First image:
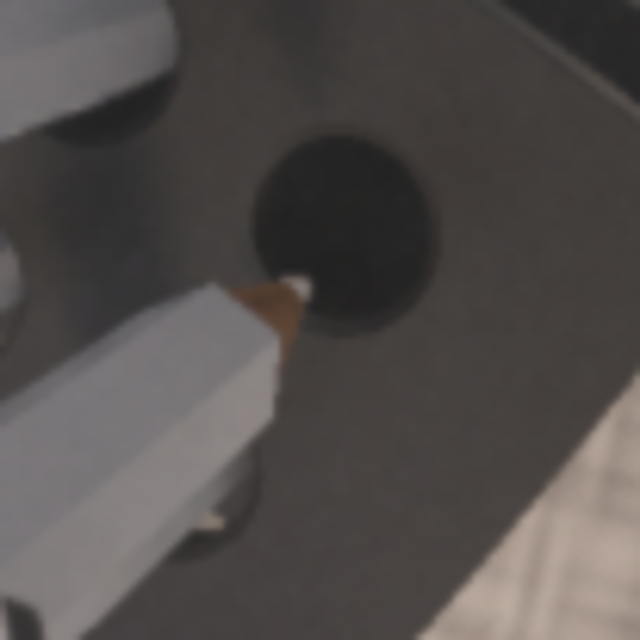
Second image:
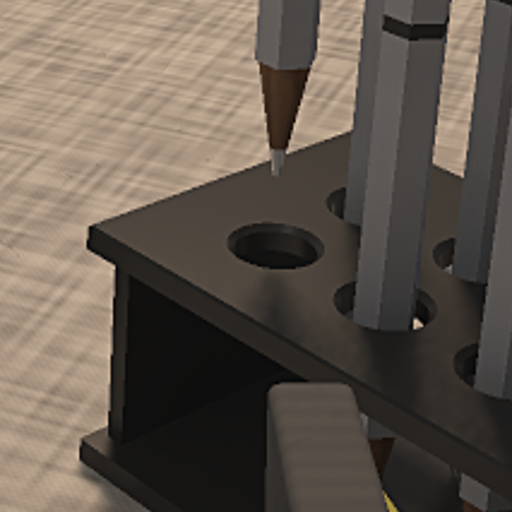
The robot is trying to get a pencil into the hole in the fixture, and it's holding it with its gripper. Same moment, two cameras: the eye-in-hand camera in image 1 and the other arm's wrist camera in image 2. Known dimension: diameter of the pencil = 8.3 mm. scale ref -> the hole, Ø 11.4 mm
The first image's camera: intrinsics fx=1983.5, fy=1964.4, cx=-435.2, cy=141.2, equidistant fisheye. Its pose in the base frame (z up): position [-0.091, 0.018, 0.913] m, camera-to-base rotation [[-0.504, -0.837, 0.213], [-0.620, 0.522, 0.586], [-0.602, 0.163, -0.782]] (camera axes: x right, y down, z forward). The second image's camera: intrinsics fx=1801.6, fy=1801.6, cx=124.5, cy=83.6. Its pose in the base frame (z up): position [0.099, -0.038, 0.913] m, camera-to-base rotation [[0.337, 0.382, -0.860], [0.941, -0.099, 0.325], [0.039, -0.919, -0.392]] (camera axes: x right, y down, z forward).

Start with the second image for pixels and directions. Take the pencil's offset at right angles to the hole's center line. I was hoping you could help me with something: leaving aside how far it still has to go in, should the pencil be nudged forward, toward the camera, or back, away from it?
forward

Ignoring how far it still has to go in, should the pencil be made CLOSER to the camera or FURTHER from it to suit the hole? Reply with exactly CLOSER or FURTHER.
CLOSER

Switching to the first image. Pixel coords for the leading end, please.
(303, 286)

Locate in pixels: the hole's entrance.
(336, 231)

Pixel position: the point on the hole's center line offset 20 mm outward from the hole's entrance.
(233, 311)

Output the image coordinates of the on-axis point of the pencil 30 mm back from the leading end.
(101, 448)

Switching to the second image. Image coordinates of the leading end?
(276, 174)

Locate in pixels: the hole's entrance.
(275, 245)

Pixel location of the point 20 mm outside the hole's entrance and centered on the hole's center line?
(286, 109)

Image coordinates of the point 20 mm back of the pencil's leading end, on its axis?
(287, 34)

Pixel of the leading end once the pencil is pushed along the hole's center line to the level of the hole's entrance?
(270, 241)

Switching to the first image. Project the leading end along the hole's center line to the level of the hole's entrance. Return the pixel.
(349, 248)

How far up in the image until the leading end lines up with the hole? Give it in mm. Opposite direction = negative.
0.9

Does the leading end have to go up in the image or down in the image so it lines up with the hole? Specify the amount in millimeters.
Up, 0.9 mm
